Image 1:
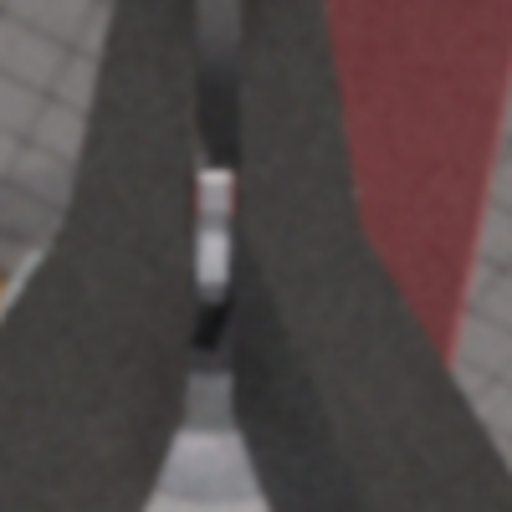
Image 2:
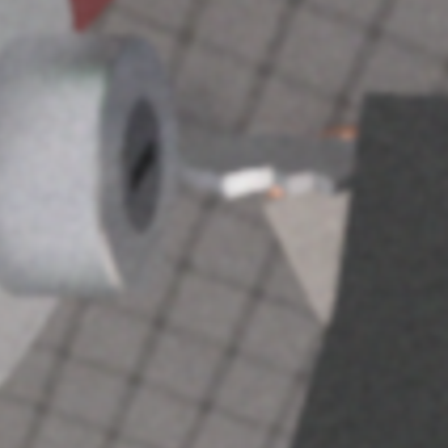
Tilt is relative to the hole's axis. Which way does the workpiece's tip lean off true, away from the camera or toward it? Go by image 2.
Toward

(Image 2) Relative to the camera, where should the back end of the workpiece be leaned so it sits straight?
Toward the camera
